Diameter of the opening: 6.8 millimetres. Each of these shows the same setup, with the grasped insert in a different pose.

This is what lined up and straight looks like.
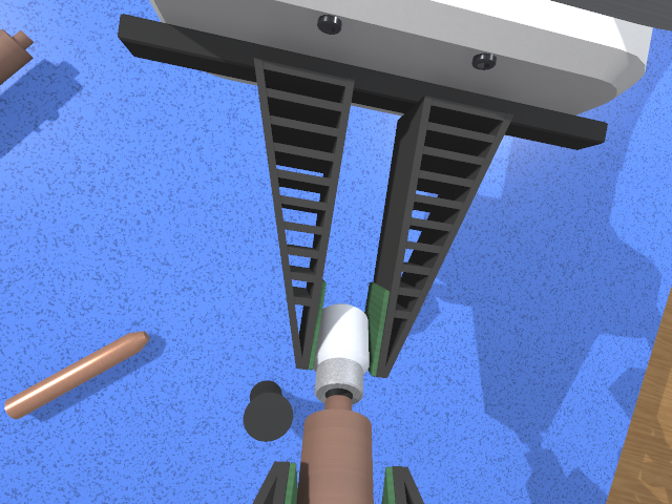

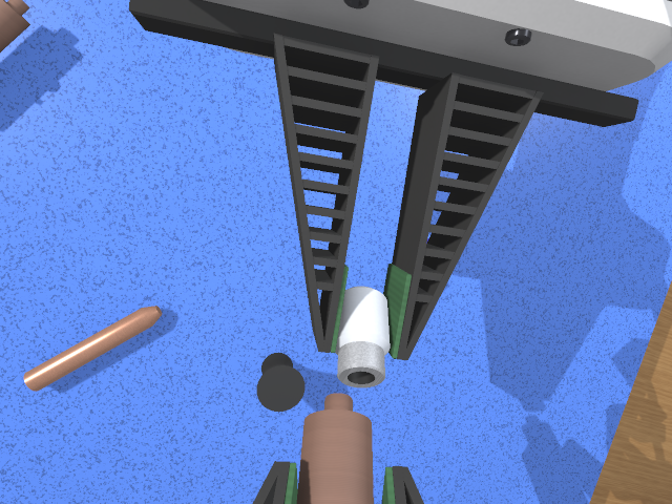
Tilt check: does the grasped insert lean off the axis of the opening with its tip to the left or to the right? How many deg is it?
0°
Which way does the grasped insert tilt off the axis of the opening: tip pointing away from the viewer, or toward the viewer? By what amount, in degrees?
0°
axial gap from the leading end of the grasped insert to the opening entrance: 5.5 mm

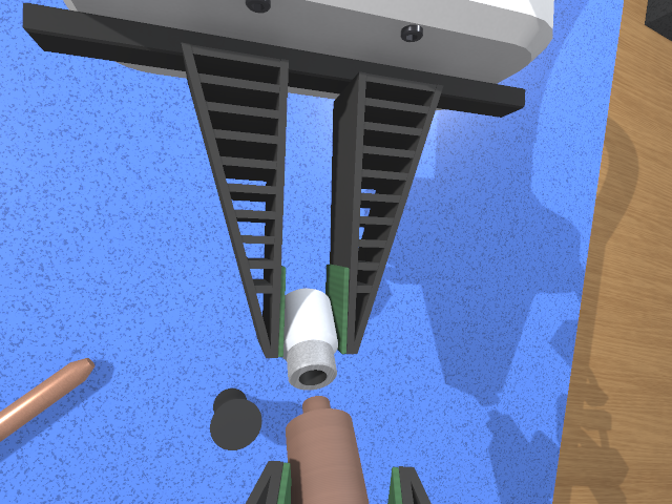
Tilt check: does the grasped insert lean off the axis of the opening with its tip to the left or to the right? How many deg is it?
left, 1°
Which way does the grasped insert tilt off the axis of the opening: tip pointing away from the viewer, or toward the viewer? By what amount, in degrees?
0°
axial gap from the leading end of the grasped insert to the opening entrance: 4.3 mm

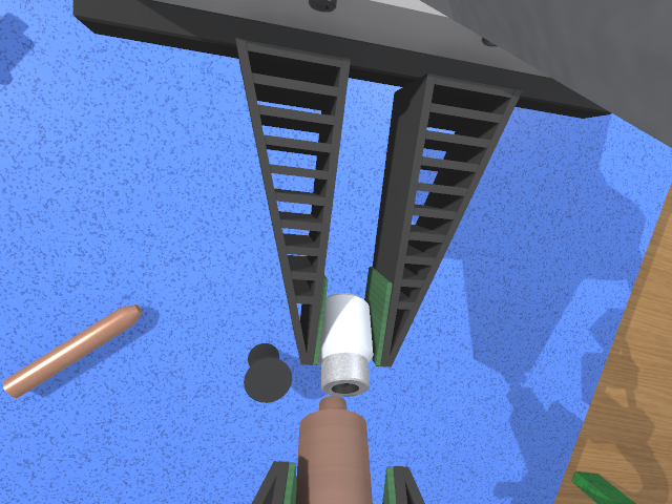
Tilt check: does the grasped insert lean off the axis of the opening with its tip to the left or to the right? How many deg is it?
0°
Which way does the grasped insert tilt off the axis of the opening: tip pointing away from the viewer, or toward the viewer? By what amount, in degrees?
away, 10°
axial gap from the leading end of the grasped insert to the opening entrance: 3.2 mm

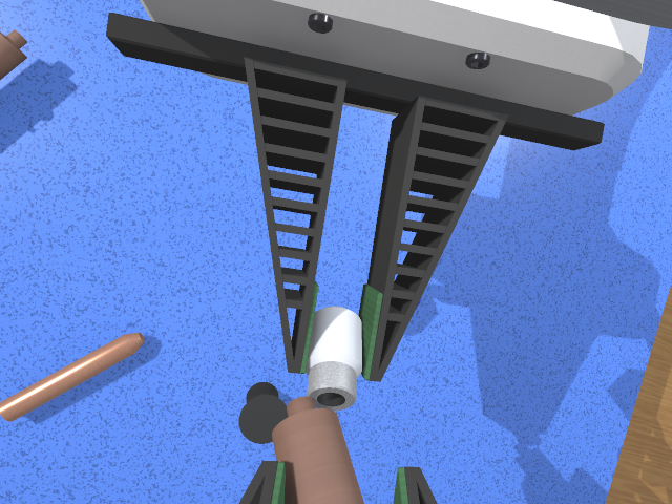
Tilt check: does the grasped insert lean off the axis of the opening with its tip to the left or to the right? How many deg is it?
left, 19°
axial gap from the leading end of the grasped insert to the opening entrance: 1.1 mm

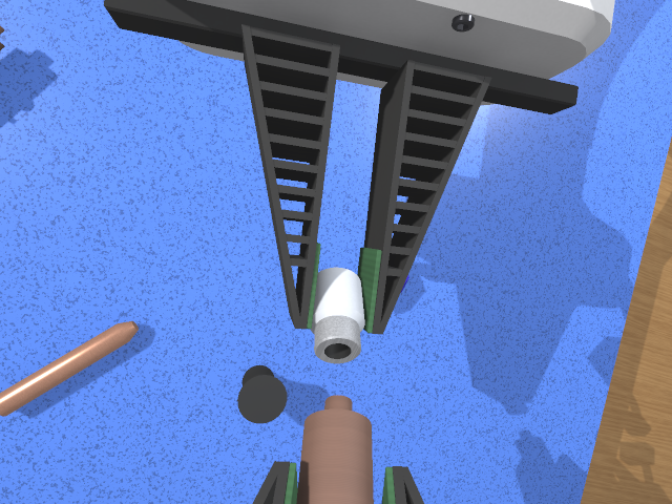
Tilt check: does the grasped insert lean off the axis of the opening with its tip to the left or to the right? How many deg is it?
right, 4°
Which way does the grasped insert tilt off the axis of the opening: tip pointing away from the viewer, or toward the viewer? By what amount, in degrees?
0°
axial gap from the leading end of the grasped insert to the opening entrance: 10.7 mm

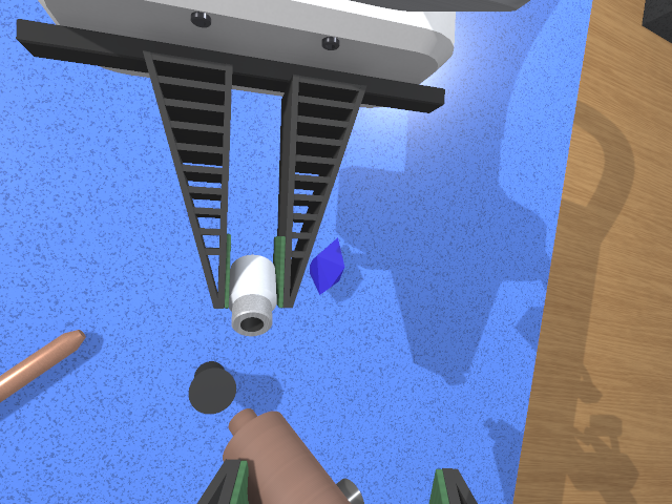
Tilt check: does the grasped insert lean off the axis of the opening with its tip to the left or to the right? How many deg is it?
left, 32°
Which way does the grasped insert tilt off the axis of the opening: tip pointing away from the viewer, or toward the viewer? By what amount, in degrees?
away, 6°
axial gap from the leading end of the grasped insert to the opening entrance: 30.1 mm
